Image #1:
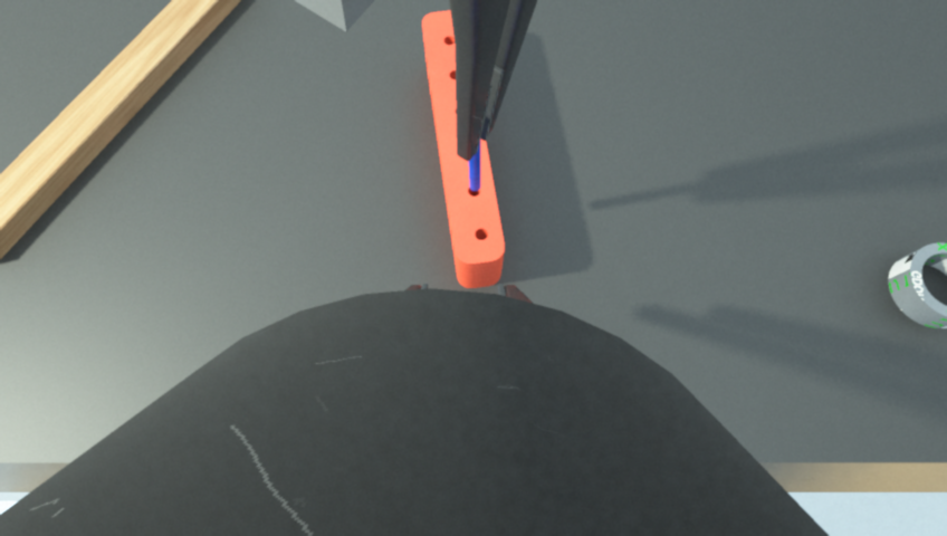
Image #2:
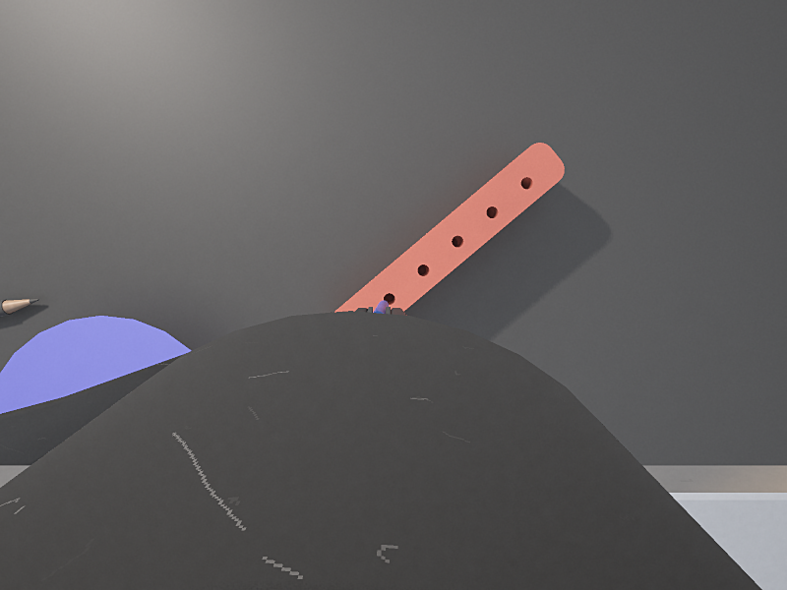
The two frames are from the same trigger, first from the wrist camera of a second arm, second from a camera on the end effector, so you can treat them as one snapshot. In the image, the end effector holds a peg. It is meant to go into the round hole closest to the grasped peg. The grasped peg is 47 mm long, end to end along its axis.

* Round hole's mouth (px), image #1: (474, 190)
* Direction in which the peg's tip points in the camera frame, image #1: [0.01, 0.33, 0.94]
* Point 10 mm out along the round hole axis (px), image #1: (474, 178)
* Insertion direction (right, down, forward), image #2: [0.00, -0.06, 1.00]
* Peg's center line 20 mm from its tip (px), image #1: (474, 160)
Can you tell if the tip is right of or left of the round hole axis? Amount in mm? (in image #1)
Right, 0.4 mm
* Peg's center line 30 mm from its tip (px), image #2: (380, 312)
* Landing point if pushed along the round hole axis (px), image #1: (475, 197)
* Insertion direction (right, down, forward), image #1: [0.00, 0.35, 0.94]
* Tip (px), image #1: (475, 186)
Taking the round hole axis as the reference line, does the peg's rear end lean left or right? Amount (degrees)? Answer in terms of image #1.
Left, 1 degree
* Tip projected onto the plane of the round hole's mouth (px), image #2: (383, 303)
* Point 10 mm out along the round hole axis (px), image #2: (389, 300)
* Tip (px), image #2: (383, 305)
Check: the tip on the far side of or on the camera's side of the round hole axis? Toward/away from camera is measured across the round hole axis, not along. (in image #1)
Camera's side
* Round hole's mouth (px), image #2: (389, 299)
